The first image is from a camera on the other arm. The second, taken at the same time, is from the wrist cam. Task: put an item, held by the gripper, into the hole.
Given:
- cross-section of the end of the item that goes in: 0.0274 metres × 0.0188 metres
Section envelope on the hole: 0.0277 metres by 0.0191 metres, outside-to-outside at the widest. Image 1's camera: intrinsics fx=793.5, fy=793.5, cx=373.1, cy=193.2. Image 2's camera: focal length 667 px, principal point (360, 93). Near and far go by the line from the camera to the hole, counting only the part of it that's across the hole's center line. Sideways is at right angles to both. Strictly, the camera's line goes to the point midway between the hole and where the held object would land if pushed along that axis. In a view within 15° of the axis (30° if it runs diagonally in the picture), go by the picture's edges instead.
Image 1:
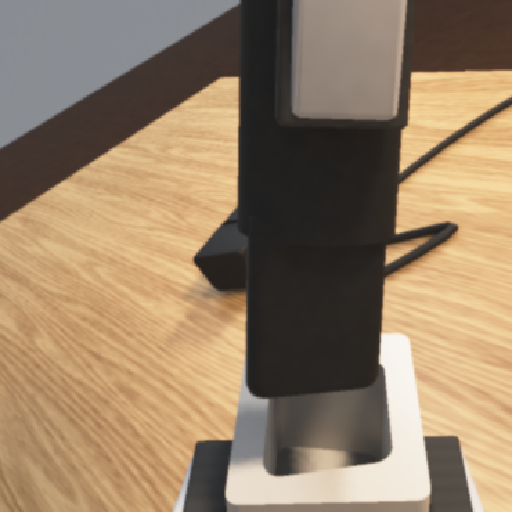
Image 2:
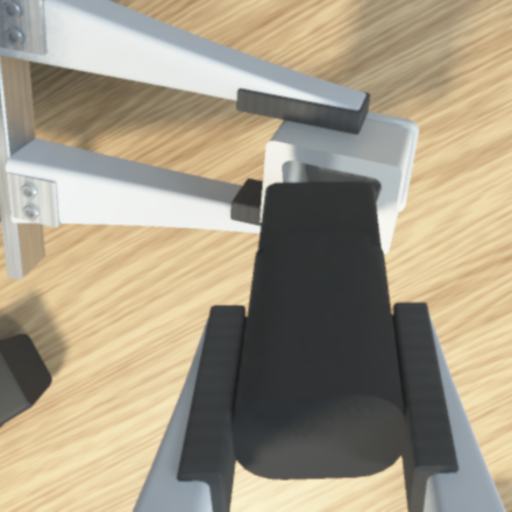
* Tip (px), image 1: (308, 356)
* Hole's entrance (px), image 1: (328, 407)
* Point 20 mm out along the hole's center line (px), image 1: (328, 303)
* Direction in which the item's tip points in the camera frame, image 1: [-0.05, 0.97, 0.23]
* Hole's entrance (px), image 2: (328, 199)
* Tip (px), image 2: (320, 210)
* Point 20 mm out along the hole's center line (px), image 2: (309, 242)
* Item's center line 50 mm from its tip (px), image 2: (319, 371)
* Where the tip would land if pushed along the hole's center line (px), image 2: (329, 189)
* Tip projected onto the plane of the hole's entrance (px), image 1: (309, 408)
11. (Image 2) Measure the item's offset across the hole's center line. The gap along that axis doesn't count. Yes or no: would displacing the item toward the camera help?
No
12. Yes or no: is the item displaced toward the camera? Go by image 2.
Yes
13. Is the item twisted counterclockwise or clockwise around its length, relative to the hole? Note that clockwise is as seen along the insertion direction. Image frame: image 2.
Counterclockwise
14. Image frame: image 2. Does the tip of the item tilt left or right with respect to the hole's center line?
Left
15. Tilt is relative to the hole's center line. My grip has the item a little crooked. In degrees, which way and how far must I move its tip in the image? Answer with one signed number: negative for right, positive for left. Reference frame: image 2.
-14°
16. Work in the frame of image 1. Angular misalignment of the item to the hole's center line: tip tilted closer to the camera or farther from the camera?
Closer
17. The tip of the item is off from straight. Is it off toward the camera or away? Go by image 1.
toward
